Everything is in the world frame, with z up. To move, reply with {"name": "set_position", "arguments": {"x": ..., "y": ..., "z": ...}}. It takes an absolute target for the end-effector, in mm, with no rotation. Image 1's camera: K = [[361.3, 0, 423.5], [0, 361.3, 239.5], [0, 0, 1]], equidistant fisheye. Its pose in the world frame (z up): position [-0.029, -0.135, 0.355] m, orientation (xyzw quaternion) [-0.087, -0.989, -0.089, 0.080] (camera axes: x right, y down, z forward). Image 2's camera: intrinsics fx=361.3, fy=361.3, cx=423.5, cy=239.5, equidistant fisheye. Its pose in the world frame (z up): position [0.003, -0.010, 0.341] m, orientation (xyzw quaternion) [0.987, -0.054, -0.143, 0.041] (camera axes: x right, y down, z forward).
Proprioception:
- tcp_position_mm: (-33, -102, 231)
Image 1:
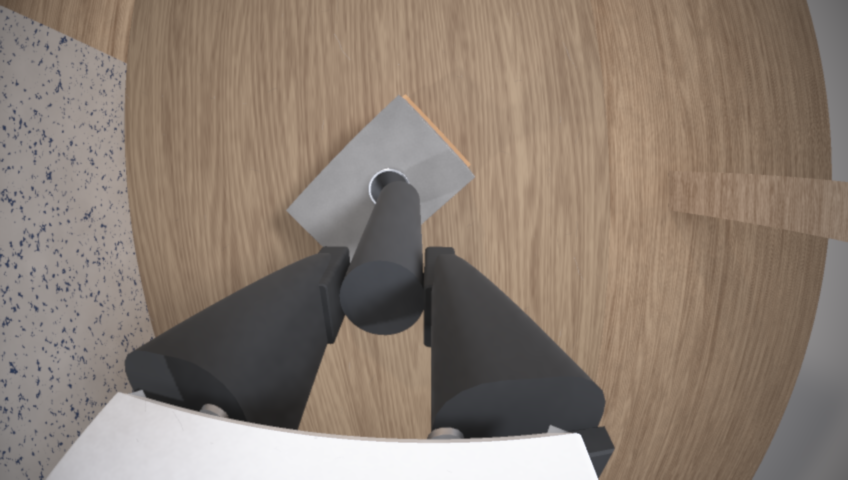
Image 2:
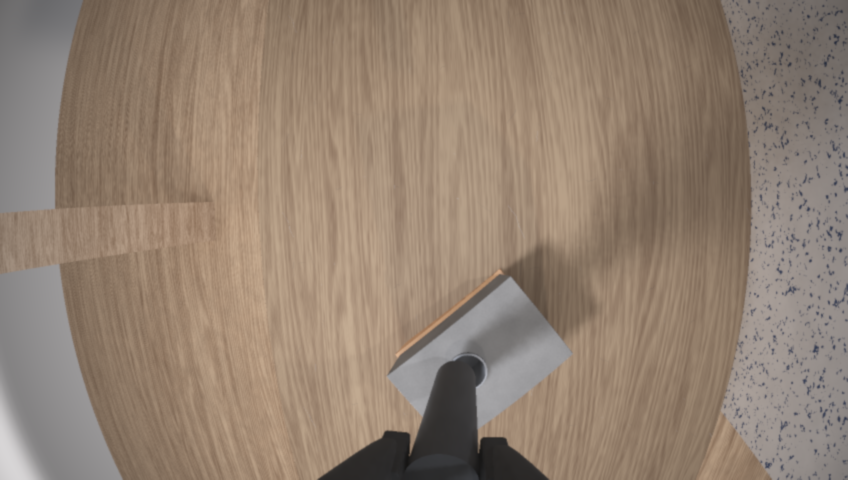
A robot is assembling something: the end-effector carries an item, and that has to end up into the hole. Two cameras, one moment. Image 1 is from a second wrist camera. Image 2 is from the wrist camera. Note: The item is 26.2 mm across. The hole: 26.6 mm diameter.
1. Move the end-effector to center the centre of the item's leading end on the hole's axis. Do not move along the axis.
{"name": "set_position", "arguments": {"x": -25, "y": -106, "z": 230}}

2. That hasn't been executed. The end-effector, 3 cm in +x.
{"name": "set_position", "arguments": {"x": -3, "y": -102, "z": 231}}
